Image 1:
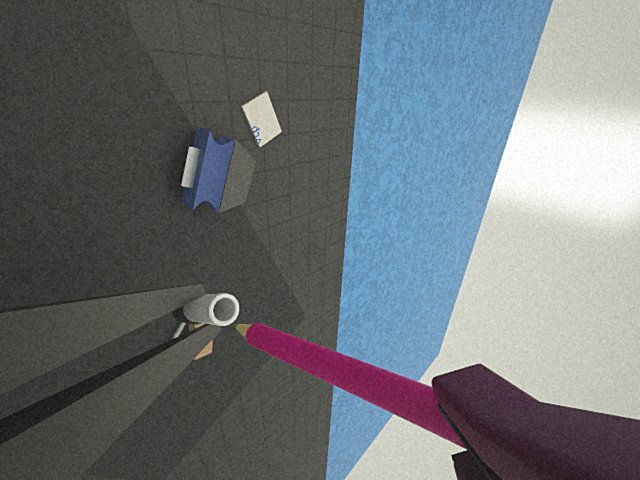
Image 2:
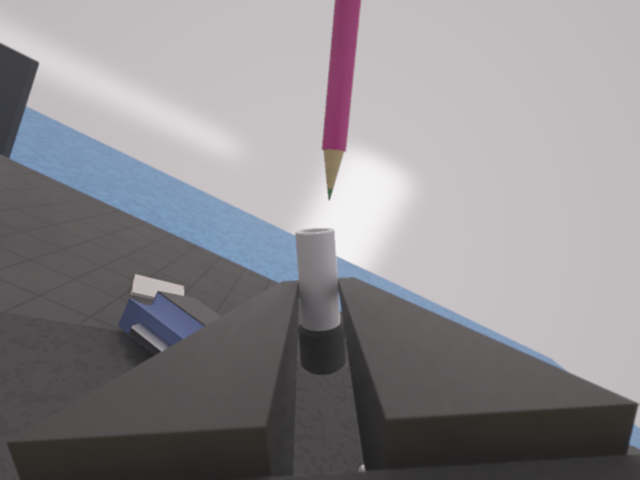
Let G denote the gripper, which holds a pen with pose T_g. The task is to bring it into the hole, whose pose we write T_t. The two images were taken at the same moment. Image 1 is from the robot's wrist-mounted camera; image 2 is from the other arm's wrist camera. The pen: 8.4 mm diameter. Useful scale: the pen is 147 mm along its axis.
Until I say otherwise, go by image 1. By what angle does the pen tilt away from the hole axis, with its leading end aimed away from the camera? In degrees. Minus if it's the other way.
-4
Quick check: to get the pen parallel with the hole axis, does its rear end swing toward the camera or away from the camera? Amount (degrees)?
Toward, 4°
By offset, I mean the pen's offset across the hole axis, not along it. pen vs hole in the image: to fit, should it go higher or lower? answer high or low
high
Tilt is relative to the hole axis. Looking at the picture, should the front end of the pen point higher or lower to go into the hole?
lower
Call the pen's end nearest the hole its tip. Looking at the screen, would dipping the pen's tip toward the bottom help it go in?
Yes
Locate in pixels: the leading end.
(234, 325)
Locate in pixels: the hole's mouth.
(224, 309)
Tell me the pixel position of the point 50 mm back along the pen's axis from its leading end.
(314, 359)
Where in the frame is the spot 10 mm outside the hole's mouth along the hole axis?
(234, 310)
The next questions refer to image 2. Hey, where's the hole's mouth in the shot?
(315, 230)
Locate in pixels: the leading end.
(329, 200)
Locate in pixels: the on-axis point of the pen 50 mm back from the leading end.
(343, 44)
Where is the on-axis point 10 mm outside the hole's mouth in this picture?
(313, 202)
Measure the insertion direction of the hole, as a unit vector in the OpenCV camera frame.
[0.06, 0.98, 0.16]
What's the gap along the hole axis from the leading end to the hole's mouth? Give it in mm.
10 mm
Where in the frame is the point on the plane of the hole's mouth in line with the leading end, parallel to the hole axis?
(330, 230)
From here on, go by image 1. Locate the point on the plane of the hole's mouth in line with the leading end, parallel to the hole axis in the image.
(223, 323)
